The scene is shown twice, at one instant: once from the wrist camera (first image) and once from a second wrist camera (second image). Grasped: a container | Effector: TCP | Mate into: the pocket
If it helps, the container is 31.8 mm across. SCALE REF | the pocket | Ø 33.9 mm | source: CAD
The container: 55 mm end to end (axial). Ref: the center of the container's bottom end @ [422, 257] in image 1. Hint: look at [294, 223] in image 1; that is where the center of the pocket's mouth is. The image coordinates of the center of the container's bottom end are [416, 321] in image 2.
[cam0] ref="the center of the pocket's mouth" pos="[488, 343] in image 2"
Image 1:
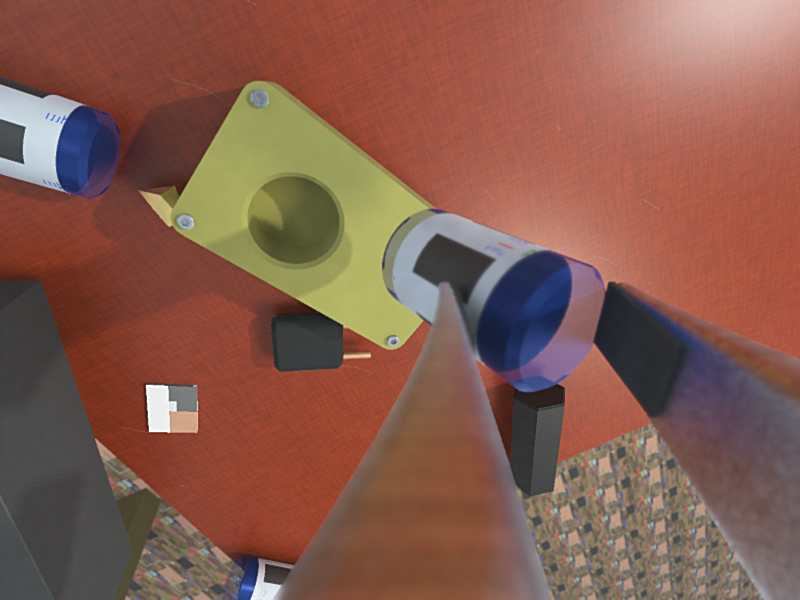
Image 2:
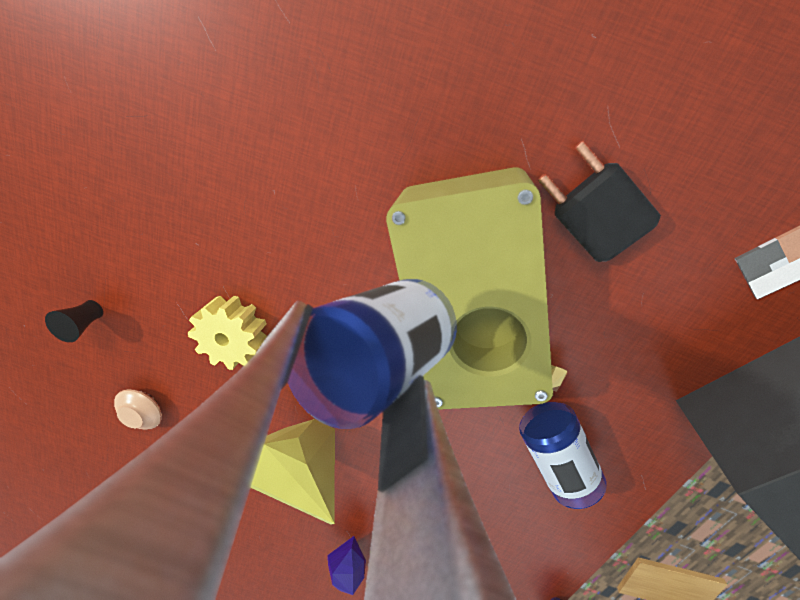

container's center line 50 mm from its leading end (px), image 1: [547, 324]
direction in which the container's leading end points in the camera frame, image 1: [-0.53, -0.39, 0.75]
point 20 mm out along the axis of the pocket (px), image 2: [490, 368]
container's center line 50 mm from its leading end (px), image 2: [339, 365]
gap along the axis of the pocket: 35.3 mm
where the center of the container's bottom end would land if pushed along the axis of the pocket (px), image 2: [425, 282]
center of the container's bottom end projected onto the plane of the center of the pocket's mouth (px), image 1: [401, 224]
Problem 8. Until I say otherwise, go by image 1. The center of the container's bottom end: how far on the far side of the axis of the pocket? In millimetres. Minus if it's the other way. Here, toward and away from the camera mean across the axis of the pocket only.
10.3
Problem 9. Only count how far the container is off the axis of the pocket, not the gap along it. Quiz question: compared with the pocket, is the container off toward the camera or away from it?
Away from it
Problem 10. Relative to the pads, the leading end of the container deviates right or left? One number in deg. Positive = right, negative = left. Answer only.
-32
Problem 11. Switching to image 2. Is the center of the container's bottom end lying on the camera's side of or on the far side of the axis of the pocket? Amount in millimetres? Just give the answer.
camera's side, 28.2 mm
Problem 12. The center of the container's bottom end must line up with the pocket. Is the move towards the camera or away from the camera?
away
